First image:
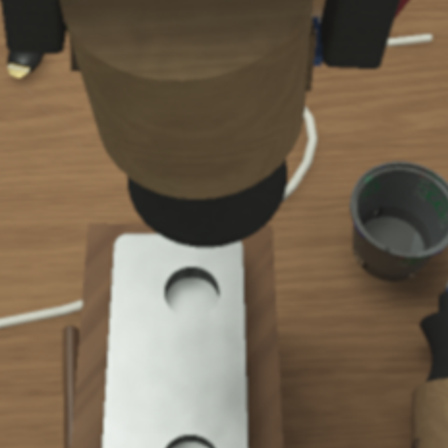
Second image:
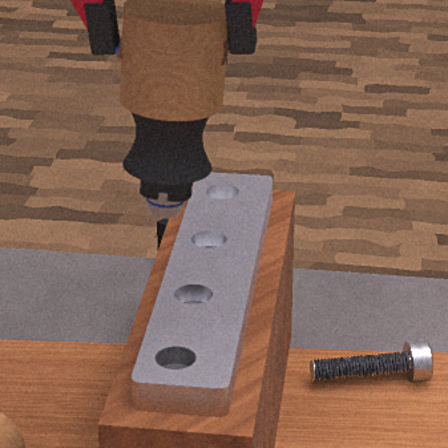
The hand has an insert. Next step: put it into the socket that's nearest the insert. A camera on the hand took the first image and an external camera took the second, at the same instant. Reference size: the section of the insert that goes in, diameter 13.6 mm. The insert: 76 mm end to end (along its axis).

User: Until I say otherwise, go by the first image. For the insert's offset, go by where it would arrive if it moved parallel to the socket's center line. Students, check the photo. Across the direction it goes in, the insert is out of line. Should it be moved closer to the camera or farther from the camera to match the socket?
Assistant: Farther
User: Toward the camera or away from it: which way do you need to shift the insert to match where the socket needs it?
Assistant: Away
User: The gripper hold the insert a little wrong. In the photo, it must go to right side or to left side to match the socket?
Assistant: Left side
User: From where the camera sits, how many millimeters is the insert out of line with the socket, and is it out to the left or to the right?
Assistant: 4.5 mm, to the right
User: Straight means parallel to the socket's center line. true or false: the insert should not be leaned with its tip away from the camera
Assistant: true
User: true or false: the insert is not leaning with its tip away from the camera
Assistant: false
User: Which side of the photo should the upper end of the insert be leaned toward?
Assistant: The right.
